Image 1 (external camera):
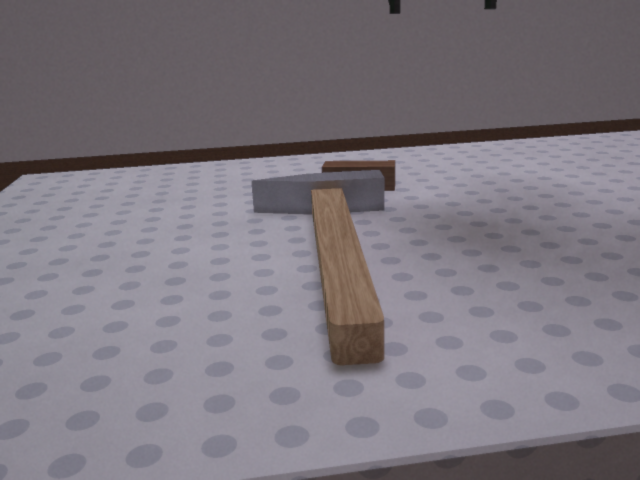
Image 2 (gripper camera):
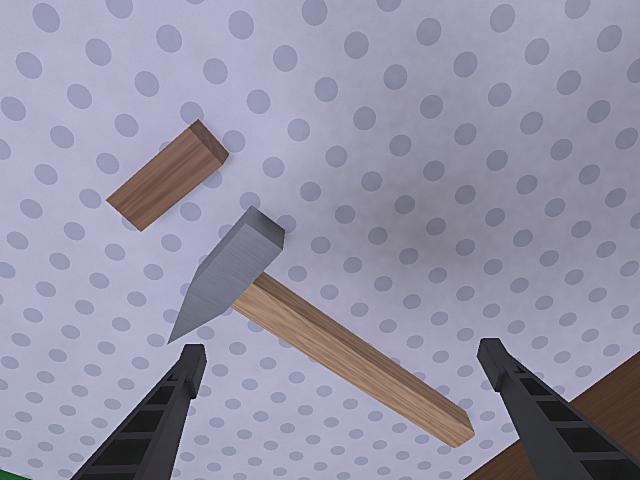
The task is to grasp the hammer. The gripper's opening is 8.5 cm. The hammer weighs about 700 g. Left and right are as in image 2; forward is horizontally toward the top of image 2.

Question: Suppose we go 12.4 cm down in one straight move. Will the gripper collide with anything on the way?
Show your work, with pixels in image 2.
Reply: Path of the gripper's tip: [343, 350] to [326, 200]
Height above the table: 16.2 cm to 3.8 cm
Nothing is in the way.
Answer: No.
